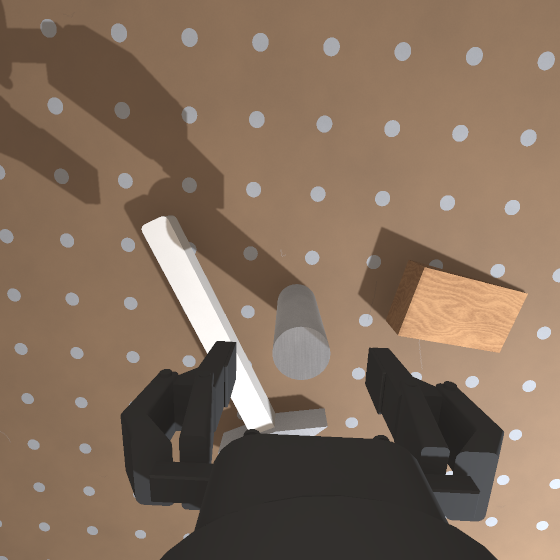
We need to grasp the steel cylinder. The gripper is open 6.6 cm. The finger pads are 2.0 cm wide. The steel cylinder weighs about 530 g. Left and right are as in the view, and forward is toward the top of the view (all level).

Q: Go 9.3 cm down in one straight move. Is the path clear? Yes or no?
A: No
